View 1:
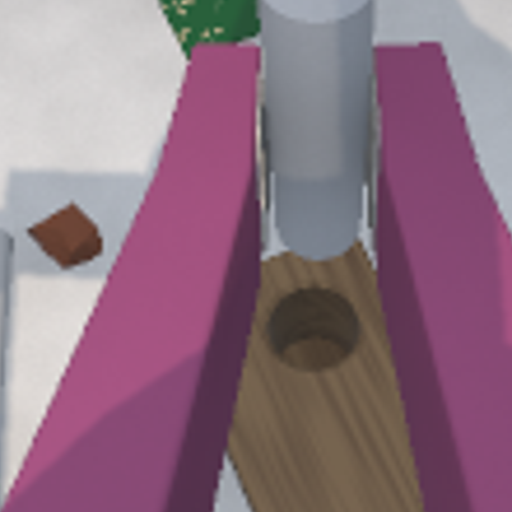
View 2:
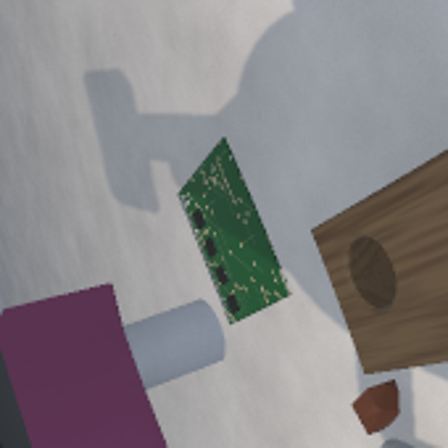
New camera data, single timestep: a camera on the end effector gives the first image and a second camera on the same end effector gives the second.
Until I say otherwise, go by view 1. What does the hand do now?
It's lined up and straight, so slide it straight in.
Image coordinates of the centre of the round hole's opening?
(314, 325)
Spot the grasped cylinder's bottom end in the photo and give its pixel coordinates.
(318, 221)
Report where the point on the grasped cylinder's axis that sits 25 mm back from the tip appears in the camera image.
(317, 141)
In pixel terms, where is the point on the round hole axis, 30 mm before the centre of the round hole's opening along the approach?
(313, 261)
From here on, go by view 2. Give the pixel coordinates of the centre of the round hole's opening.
(368, 273)
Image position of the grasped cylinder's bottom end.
(209, 330)
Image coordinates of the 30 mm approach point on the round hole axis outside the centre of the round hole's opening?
(266, 314)
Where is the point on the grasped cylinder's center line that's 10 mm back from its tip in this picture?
(167, 345)
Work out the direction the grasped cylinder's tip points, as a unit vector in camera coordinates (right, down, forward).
[0.93, -0.30, 0.23]
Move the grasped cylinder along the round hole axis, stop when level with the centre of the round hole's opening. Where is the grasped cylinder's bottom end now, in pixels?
(366, 269)
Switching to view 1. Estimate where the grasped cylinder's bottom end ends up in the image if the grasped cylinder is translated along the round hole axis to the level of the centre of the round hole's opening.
(319, 322)
